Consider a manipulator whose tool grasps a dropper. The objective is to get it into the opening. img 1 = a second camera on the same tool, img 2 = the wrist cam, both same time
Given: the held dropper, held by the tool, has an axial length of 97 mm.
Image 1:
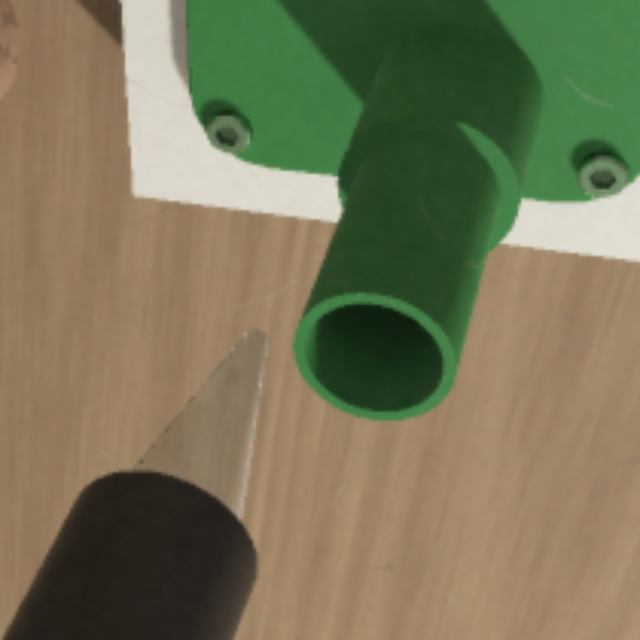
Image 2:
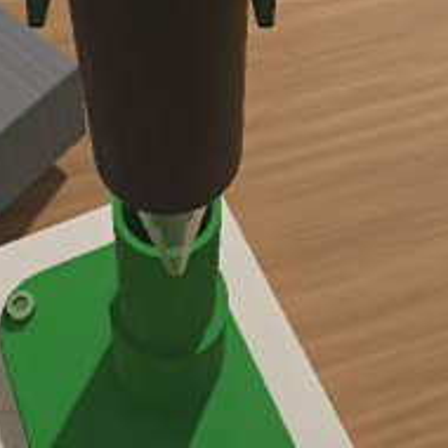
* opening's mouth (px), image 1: (373, 358)
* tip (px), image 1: (255, 339)
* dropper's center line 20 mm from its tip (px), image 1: (195, 472)
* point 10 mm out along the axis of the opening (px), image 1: (351, 425)
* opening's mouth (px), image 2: (166, 203)
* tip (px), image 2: (175, 266)
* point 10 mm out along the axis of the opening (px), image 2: (166, 165)
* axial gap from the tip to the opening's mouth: 3.9 mm
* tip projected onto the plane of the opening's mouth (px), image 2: (175, 280)
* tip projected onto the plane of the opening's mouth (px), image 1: (265, 315)
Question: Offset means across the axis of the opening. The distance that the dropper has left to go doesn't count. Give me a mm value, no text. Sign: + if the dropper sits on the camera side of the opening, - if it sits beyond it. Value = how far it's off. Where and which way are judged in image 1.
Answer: 0.6
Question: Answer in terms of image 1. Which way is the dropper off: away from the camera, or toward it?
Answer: toward
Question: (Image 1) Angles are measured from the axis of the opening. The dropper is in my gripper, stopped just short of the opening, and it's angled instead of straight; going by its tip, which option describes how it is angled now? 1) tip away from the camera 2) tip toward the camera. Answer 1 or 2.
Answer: 1
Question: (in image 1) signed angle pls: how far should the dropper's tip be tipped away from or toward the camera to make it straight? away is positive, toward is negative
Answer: -2°
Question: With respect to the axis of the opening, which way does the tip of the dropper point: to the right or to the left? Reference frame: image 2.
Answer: right
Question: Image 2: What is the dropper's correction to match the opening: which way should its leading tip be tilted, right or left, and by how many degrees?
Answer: Left, 2 degrees
